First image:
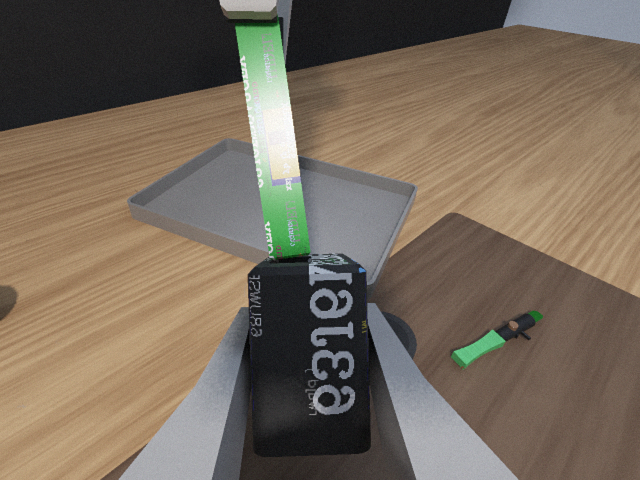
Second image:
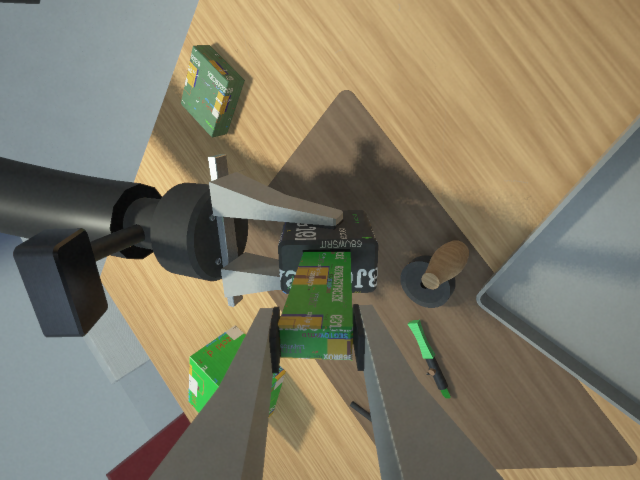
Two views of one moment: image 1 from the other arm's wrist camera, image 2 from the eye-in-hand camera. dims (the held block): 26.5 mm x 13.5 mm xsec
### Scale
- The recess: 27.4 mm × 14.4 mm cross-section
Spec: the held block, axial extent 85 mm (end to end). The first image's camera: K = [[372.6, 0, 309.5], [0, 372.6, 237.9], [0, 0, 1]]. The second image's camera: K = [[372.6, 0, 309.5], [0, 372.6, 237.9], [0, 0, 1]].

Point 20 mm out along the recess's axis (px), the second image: [327, 277]
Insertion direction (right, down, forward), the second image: [0.02, -0.38, 0.93]

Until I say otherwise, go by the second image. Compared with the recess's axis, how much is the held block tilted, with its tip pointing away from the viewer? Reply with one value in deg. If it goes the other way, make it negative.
6

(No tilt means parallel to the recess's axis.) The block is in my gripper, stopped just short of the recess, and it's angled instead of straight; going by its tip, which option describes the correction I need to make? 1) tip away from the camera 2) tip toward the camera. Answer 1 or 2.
2
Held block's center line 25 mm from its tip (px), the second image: [324, 279]
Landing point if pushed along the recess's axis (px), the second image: [327, 260]
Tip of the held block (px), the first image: [291, 252]
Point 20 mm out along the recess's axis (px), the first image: [290, 204]
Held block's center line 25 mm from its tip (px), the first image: [281, 183]

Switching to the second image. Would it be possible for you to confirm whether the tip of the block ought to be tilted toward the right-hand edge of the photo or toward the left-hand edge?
It ought to be tilted toward the left-hand edge.

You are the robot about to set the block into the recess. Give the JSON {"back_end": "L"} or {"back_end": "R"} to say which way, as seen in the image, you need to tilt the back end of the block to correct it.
{"back_end": "R"}
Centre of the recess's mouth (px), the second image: [326, 260]
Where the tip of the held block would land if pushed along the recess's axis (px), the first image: [292, 259]
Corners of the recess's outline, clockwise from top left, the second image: [302, 249], [350, 248], [350, 271], [303, 272]
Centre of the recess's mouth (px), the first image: [291, 259]
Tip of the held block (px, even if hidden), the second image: [327, 262]

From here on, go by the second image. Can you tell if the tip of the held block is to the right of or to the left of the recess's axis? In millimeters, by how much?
0.2 mm right

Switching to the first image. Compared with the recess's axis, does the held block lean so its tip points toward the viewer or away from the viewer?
Away

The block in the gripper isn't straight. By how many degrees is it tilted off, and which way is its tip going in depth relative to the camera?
4°, tip away from the camera
